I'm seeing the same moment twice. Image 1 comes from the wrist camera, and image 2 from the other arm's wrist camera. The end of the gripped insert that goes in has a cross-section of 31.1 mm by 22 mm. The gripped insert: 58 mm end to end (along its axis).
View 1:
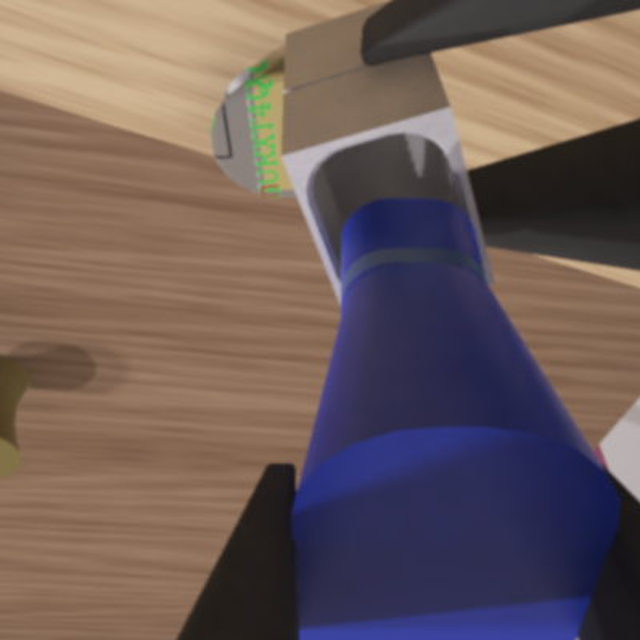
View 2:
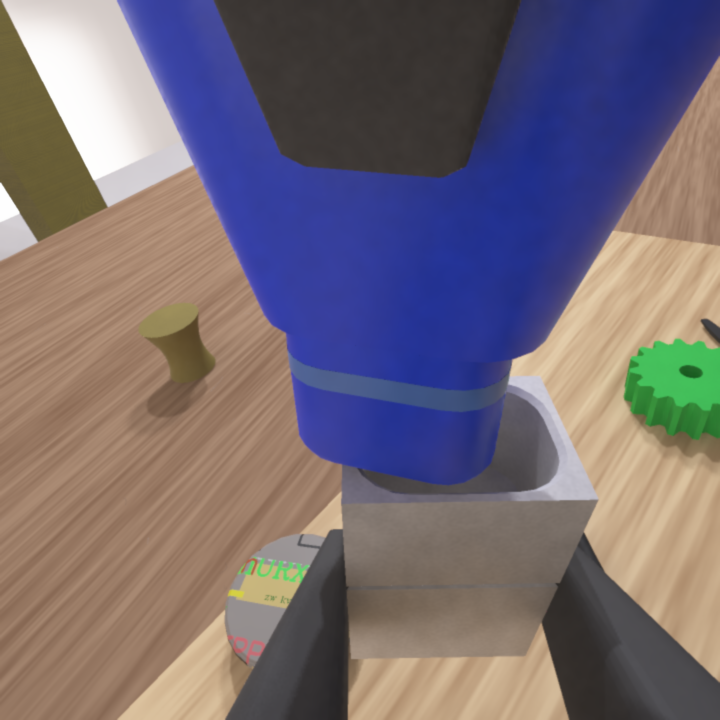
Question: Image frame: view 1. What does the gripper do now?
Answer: Tilt the gripped insert's back end 3° right, pivoting on its tip. Roll it 17° counterclockwise, as seen from its back end. Shift the gripped insert 9 mm towards the camera. Then guide it straight in.
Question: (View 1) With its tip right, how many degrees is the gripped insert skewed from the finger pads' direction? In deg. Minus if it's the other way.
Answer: 3
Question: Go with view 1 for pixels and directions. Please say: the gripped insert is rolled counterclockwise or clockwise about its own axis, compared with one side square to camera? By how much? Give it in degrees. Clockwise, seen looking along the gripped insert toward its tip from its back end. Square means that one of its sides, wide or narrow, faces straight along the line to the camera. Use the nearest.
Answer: clockwise, 8°
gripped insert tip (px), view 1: (404, 268)
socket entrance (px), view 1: (393, 223)
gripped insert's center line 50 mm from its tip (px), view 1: (433, 529)
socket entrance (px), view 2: (454, 431)
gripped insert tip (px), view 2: (397, 426)
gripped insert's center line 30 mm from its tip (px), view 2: (402, 254)
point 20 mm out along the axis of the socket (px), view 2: (469, 330)
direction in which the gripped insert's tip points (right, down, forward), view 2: [0.02, 0.82, 0.57]
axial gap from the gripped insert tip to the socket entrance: 1 mm
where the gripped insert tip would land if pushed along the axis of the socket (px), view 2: (397, 429)
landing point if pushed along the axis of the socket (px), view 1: (404, 265)
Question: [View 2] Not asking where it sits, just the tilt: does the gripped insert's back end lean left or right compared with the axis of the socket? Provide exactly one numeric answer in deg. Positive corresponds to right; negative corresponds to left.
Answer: -1
